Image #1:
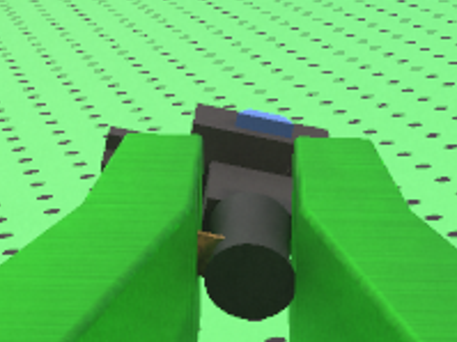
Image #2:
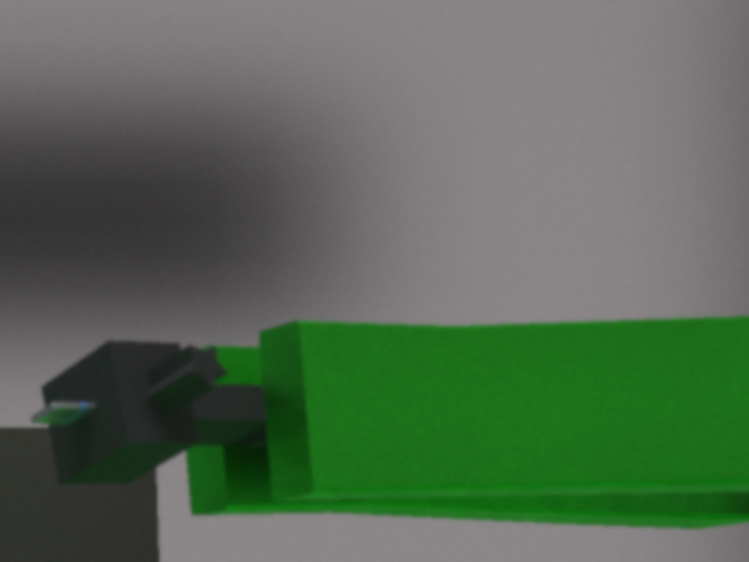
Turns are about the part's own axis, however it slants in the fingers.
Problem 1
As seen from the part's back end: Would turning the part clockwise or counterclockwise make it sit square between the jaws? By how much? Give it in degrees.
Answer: counterclockwise, 11°
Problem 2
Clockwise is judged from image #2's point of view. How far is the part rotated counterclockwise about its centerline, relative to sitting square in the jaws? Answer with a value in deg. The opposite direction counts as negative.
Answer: +11
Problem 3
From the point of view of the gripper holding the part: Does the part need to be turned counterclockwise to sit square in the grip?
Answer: yes
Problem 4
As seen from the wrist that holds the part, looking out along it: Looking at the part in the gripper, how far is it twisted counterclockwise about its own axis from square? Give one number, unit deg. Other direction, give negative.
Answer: -11
